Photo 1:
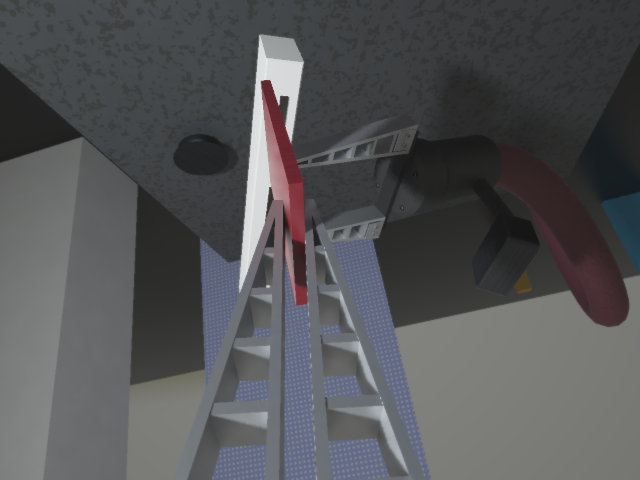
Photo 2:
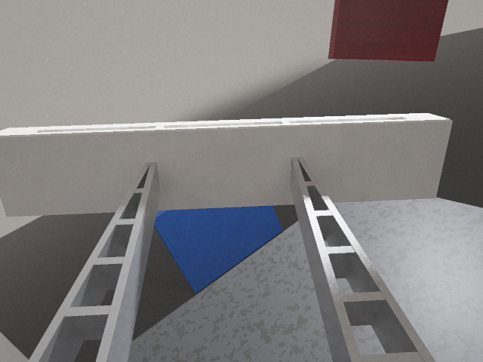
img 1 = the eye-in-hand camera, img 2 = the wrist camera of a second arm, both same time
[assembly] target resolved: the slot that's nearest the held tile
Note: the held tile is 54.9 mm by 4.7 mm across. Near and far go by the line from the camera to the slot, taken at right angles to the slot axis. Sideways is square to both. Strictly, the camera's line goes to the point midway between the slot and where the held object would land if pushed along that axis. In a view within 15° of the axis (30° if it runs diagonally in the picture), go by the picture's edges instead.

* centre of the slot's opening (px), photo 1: [279, 142]
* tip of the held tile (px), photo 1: [270, 134]
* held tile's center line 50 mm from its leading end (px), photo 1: [282, 185]
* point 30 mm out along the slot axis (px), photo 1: [286, 169]
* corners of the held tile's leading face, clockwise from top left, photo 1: [260, 80], [270, 79], [278, 180], [270, 181]
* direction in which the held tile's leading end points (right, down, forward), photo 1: [-0.19, -0.63, 0.75]
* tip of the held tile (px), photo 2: [382, 60]
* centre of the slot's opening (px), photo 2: [347, 120]
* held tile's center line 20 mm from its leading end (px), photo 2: [390, 13]
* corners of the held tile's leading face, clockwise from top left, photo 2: [327, 59], [332, 59], [434, 61], [427, 61]
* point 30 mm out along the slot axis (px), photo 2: [354, 52]
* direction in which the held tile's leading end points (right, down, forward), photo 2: [-0.02, 0.93, 0.37]
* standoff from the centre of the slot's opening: 26.2 mm
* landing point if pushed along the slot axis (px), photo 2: [375, 115]
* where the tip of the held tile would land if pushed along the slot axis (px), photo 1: [265, 112]

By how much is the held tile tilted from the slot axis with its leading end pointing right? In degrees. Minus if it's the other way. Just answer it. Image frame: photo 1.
-1

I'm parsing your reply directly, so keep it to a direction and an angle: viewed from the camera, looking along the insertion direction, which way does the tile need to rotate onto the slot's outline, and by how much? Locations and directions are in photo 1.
clockwise 10°

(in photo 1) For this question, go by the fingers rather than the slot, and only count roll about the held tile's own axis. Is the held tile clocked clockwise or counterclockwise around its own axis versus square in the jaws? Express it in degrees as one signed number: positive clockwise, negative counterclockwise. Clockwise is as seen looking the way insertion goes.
0

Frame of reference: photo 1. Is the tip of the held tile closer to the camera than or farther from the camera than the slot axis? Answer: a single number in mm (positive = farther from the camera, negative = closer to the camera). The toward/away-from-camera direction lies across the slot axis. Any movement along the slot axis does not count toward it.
-20.4

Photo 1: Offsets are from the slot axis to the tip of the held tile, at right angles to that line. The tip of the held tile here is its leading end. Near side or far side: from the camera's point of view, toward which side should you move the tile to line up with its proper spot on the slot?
Far side

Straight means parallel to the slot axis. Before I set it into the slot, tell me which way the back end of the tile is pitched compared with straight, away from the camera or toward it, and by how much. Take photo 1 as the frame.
Toward the camera by 3°

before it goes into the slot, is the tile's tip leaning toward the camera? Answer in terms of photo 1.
no

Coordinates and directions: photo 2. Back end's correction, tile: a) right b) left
b

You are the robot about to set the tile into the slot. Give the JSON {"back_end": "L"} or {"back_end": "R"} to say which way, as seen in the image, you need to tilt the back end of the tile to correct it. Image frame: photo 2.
{"back_end": "L"}

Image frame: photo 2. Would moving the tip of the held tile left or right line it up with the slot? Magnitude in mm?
left, 12.6 mm

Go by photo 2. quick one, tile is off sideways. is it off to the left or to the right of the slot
to the right
